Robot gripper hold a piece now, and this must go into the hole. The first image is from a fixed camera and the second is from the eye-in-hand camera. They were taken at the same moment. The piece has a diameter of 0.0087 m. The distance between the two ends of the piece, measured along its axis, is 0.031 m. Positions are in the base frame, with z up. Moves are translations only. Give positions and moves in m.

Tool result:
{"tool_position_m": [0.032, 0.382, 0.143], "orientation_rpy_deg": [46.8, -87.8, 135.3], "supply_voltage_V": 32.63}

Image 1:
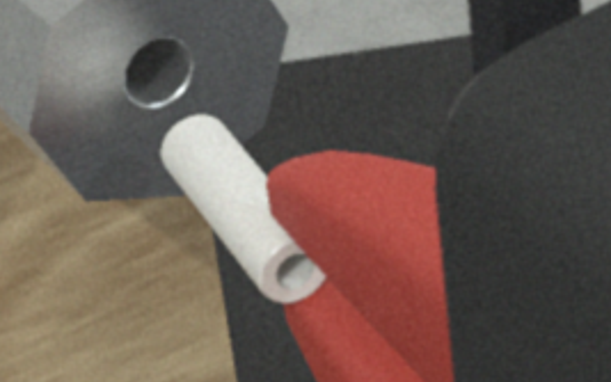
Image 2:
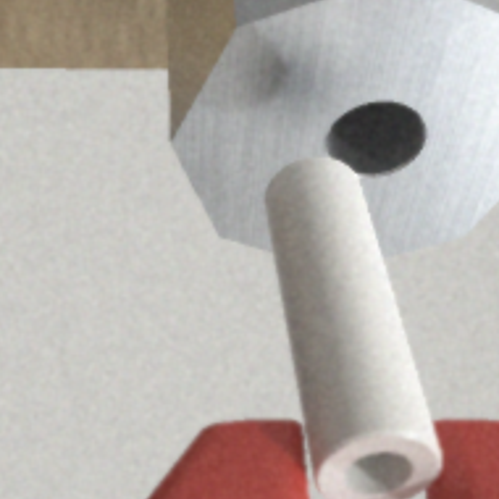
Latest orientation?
[46.8, -87.8, 135.3]
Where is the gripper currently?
[0.032, 0.382, 0.143]
